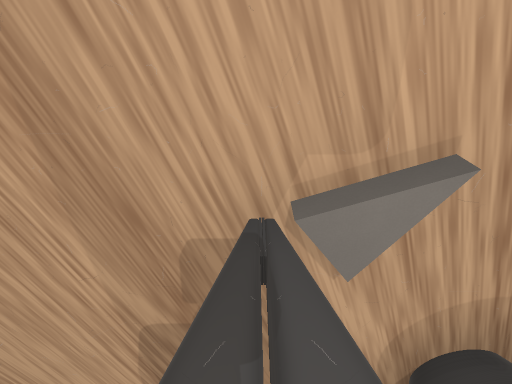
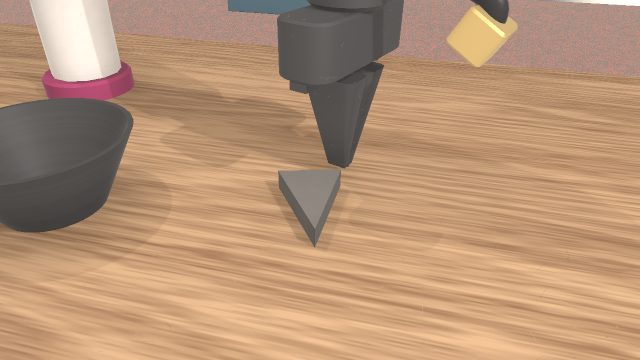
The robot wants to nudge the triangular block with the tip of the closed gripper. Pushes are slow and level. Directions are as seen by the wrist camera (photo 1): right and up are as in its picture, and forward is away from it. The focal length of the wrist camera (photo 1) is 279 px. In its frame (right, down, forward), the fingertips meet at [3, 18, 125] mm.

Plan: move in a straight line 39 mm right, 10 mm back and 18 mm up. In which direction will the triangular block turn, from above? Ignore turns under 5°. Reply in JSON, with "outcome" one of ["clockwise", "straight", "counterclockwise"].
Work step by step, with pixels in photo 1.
The push goes from [261, 231] to [356, 191].
In photo 1, it goes mostly right.
The center of mass is at [363, 218]. Projected to the push's height, it's at [365, 222].
The push's line passes above the center of mass.
Pushing right, above the center of mass, turns it clockwise.
Answer: {"outcome": "clockwise"}

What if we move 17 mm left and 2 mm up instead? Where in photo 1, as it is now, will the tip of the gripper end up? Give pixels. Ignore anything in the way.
[223, 227]
